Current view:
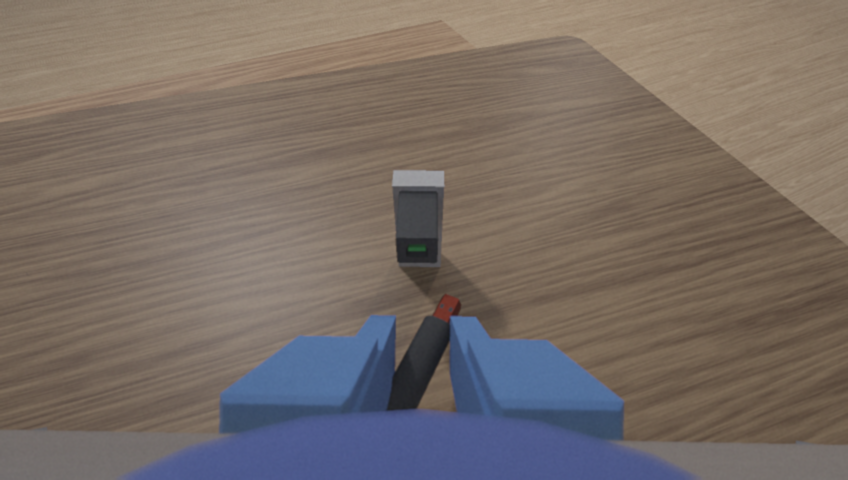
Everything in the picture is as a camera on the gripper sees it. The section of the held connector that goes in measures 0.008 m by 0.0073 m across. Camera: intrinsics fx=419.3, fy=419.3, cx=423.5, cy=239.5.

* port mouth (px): (417, 250)
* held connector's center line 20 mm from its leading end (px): (429, 344)
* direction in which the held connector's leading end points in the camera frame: [0.44, -0.69, 0.58]
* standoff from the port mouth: 13 mm
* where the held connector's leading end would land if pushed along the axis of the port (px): (450, 274)
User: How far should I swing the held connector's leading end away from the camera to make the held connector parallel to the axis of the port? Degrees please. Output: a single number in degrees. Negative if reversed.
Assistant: 0
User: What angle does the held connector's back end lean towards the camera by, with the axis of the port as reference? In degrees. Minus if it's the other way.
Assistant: 0
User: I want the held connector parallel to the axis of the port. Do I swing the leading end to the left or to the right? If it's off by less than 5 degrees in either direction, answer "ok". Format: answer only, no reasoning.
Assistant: left
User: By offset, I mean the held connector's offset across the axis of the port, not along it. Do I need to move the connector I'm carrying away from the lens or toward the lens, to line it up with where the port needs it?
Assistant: I need to move it toward the lens.
